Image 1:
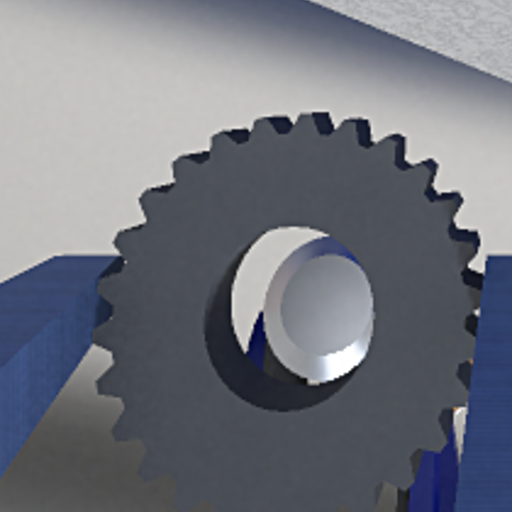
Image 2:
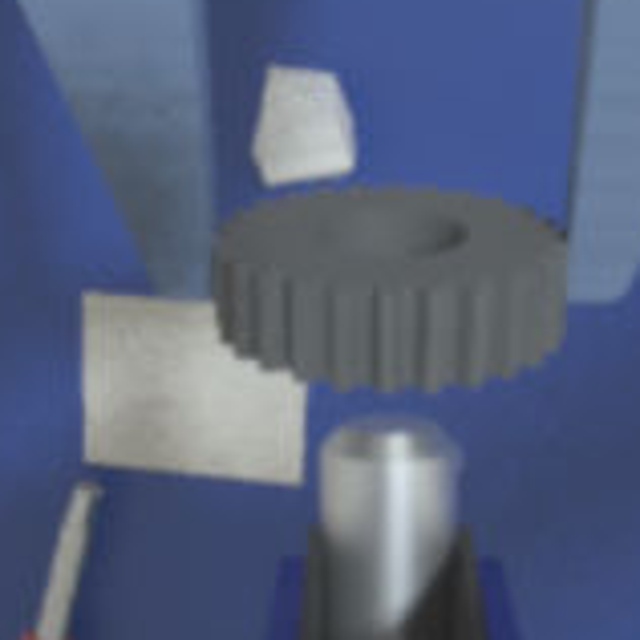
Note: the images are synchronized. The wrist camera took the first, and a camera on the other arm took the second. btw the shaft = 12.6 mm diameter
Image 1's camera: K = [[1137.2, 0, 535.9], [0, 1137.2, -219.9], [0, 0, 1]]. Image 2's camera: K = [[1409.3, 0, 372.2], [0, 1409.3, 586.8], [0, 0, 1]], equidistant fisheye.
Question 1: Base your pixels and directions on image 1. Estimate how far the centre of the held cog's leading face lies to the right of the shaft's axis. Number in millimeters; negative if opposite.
0
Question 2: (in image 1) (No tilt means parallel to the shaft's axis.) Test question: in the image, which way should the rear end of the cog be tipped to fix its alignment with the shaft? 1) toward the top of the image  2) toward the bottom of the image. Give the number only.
1
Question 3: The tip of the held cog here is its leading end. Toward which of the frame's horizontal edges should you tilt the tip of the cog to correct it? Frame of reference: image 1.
Toward the bottom edge
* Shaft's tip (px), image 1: [326, 304]
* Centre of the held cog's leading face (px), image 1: [308, 299]
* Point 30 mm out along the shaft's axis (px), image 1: [258, 266]
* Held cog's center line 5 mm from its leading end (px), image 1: [297, 309]
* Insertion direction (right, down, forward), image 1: [0.00, 0.49, 0.87]
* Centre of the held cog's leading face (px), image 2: [390, 322]
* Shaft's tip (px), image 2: [389, 424]
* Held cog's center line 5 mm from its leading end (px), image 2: [390, 270]
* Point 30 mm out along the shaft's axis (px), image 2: [390, 91]
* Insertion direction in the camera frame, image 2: [0.00, 0.95, 0.32]
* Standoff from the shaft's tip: 9 mm
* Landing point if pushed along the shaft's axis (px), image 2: [389, 425]
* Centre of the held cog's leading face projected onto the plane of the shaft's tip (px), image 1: [326, 308]
